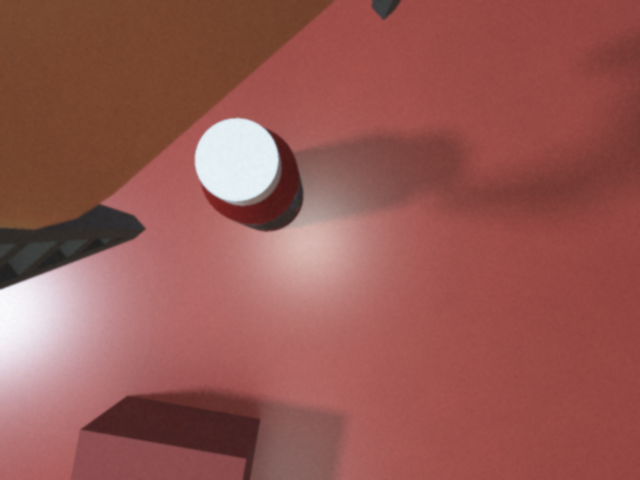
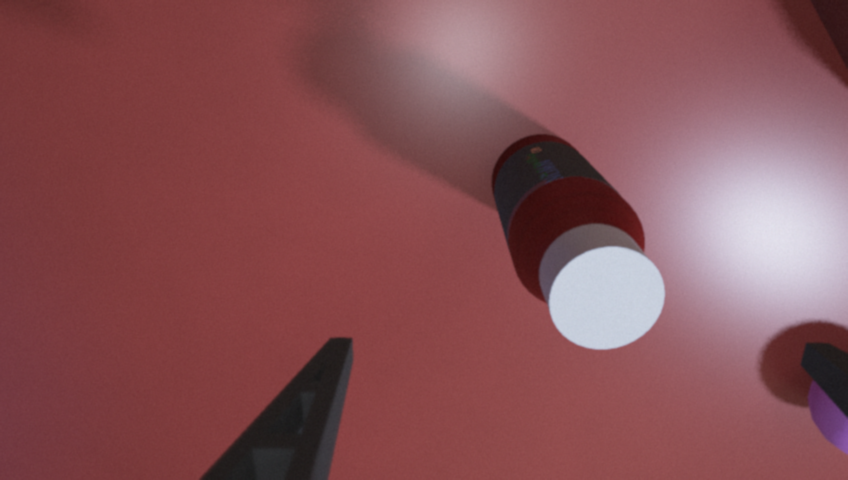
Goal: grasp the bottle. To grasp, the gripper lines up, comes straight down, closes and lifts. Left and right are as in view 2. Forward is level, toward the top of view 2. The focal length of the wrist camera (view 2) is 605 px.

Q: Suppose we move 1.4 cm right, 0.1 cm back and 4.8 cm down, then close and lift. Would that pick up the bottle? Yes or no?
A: Yes

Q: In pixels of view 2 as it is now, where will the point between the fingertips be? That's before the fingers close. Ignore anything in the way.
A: (588, 264)

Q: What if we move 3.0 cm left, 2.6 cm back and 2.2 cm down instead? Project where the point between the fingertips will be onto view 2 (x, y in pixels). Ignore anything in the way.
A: (432, 392)

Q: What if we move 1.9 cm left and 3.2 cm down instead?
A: (476, 283)
